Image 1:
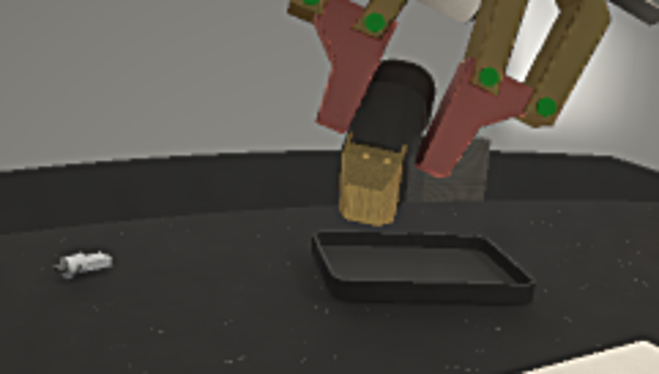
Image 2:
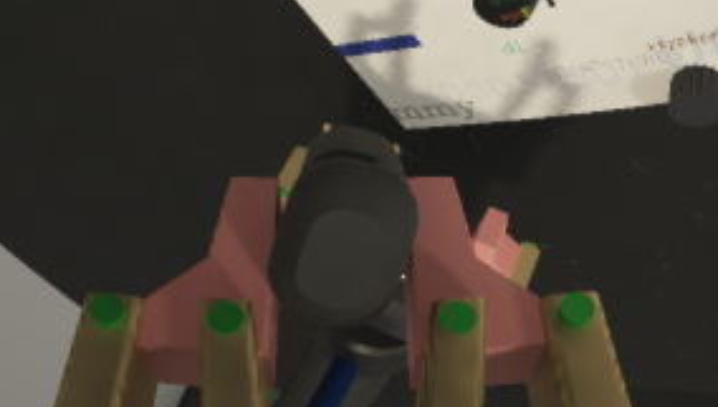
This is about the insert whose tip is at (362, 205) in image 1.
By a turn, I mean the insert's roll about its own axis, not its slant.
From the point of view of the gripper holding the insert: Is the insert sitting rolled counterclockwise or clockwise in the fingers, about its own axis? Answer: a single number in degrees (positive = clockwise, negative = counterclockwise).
+17

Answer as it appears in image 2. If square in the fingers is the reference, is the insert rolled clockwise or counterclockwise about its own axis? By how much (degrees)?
17 degrees clockwise

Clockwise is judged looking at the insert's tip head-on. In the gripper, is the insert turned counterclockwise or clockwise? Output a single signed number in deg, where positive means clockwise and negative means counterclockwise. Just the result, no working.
-17

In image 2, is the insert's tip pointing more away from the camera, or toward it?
Away

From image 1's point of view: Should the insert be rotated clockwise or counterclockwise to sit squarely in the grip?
Clockwise
